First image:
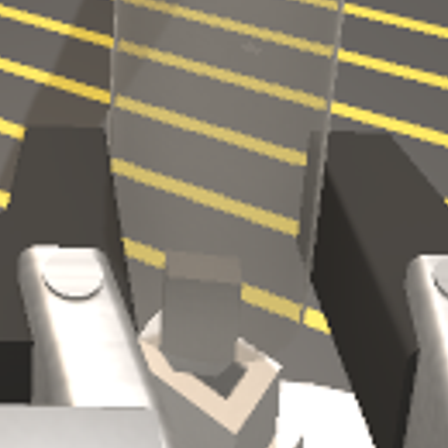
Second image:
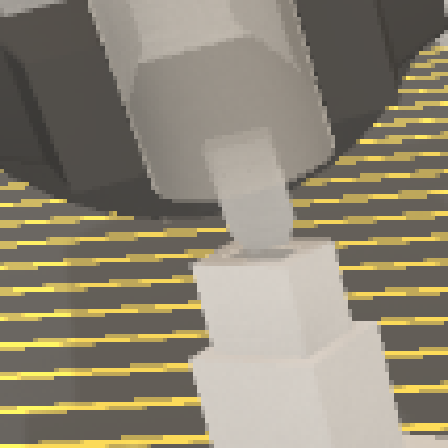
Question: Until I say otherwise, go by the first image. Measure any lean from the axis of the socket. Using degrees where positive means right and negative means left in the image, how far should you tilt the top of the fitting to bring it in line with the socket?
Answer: -2.7°
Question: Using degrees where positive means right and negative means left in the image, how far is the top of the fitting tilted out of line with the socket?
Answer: 2.7°
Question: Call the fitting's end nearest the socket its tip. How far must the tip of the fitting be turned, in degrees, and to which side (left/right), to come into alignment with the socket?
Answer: 2.7 degrees, right
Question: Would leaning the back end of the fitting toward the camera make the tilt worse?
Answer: No
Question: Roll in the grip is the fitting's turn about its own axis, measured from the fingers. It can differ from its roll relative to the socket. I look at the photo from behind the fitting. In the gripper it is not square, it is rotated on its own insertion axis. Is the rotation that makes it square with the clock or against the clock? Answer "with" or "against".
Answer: against
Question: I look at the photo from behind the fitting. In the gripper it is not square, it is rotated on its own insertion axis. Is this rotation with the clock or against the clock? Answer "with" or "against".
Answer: with
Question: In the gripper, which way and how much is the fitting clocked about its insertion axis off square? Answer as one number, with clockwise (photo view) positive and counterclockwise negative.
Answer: 6.7°
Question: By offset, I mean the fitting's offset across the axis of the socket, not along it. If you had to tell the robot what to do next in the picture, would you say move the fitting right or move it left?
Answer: I'd say move it right.
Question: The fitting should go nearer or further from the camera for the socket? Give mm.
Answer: Further, 1.2 mm.
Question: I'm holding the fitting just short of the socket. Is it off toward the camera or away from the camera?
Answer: It's off toward the camera.
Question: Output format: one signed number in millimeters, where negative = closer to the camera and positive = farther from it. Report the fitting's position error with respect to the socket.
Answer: -1.2
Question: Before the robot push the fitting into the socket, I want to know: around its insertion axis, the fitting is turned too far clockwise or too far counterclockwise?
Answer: Too far counterclockwise
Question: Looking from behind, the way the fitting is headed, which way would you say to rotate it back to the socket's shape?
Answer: Clockwise.
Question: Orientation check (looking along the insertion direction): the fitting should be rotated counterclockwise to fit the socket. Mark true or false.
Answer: False
